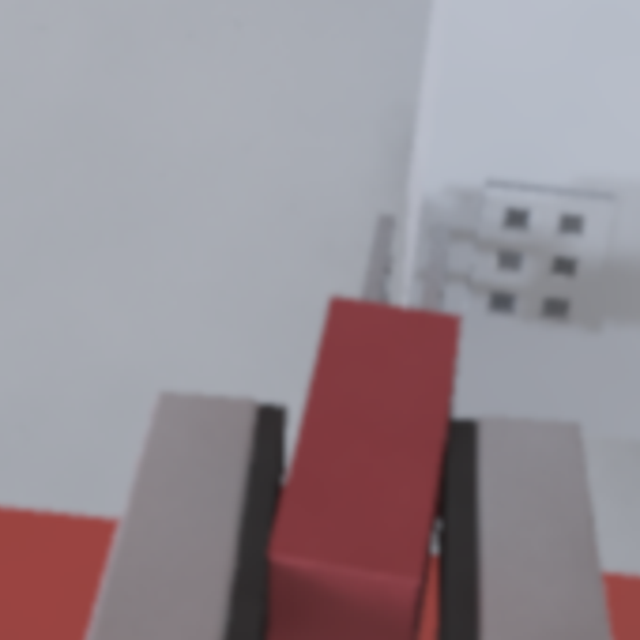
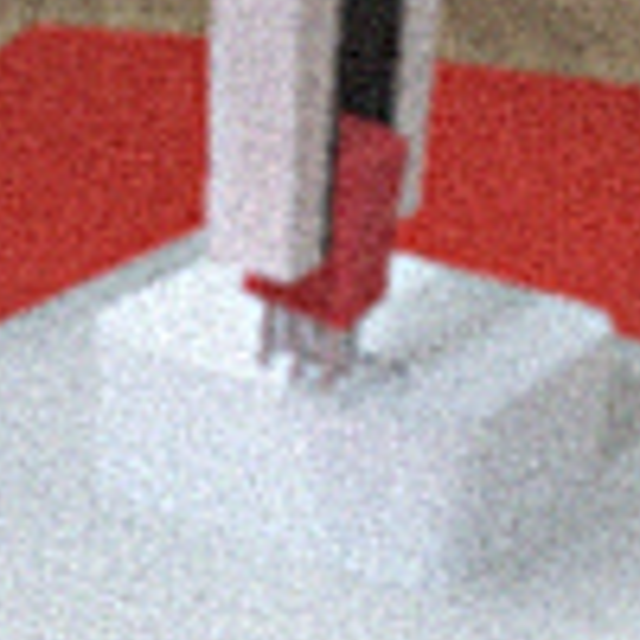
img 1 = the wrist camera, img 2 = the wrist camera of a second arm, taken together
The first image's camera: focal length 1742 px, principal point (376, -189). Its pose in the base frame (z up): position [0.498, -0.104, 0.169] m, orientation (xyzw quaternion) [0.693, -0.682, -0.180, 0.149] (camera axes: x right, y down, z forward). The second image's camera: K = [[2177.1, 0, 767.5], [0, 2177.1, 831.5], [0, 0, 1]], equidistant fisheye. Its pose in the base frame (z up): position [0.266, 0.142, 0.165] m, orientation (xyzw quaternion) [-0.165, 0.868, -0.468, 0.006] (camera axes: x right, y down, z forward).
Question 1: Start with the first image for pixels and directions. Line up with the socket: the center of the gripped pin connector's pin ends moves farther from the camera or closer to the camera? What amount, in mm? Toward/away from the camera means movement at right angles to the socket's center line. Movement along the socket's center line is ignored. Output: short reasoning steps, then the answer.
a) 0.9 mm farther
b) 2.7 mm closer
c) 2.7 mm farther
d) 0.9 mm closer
The first image: tip at (411, 263), socket at (537, 265)
The second image: tip at (305, 370), socket at (358, 365)
Let g be the gap along the axis, d the offset away from the first image's camera, and s the offset to the right in the first image
s ≈ -11.6 mm
In the first image it looks -0.6 mm out along the axis: 0.66 g + 0.75 d + 0.04 s = -0.6
In the second image it looks -1.1 mm out along the axis: 0.92 g - 0.16 d + 0.36 s = -1.1
Solving: g = 2.9 mm, d = -2.7 mm
Answer: c
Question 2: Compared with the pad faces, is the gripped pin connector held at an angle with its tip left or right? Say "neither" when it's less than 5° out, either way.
Right
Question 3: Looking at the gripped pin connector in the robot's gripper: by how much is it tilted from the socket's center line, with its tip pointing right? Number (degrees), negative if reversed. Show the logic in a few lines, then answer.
Tip at (411, 263)
30 mm back along its center line: (355, 557)
If it were straight, that would be at (400, 532)
The difference has a component of 46.7 px left
At about 13.02 px/mm, that's 46.7 / 13.02 = 3.6 mm
Its back end leans asin(3.6 / 30) = 7° that way, so its tip points right
Answer: 7
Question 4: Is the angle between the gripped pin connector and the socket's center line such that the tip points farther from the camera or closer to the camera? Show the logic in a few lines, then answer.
Tip at (411, 263)
30 mm back along its center line: (355, 557)
If it were straight, that would be at (400, 532)
The difference has a component of 30.8 px farther from the camera
At about 9.16 px/mm, that's 30.8 / 9.16 = 3.4 mm
Its back end leans asin(3.4 / 30) = 7° that way, so its tip points closer to the camera
Answer: Closer
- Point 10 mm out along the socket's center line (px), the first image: (541, 343)
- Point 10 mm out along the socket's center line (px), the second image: (362, 299)
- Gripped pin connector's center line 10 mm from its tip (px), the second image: (312, 307)
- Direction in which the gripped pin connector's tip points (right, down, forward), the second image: [-0.22, 0.71, 0.67]
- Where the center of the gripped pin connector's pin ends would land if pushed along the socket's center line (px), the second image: (304, 390)
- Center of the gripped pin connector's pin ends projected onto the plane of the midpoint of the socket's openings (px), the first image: (412, 241)
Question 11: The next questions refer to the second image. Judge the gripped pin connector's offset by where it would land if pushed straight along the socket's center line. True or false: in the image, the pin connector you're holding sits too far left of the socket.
True
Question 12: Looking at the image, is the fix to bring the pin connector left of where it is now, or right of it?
The fix is to bring it right.
